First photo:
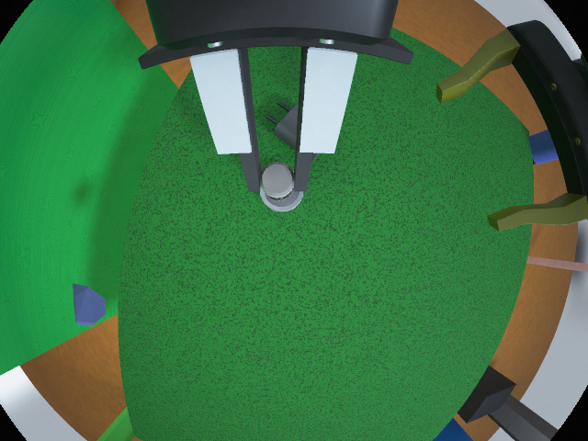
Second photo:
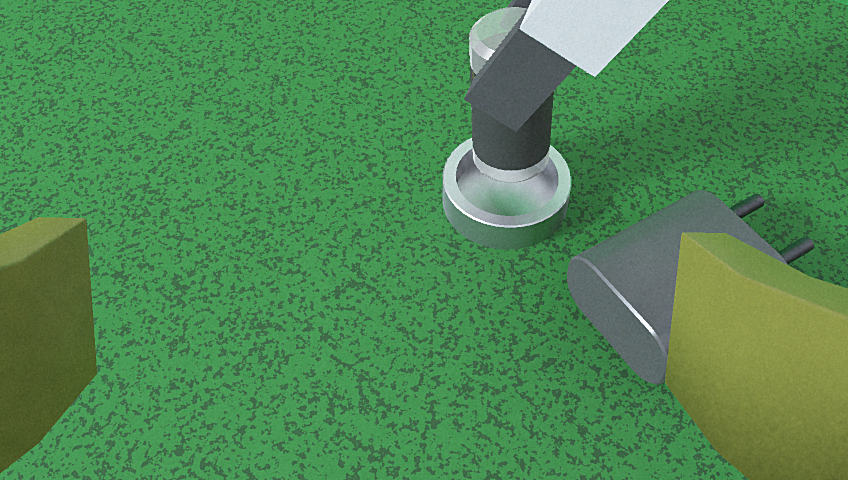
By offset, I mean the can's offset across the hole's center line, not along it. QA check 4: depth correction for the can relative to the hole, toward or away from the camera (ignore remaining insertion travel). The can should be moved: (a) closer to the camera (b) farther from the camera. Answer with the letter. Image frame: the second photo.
a
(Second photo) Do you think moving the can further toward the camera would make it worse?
No
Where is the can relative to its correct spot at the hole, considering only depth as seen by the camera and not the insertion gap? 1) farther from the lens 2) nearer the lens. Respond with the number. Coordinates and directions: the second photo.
1
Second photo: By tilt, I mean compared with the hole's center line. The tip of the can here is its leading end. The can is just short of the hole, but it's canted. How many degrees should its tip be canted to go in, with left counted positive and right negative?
+3.2°
